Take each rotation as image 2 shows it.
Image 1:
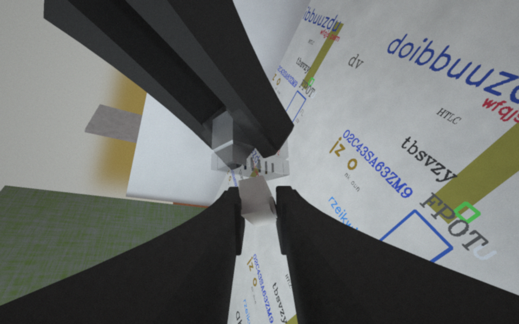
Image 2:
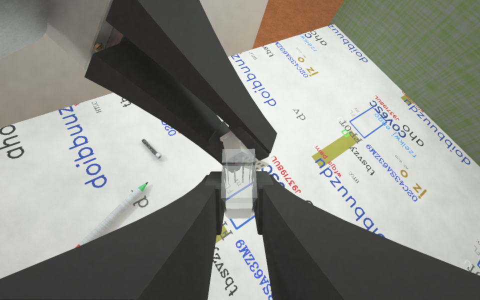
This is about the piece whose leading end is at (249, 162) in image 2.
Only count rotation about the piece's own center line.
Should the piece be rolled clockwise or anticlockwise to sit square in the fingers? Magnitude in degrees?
anticlockwise, 10°
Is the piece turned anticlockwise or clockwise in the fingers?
clockwise
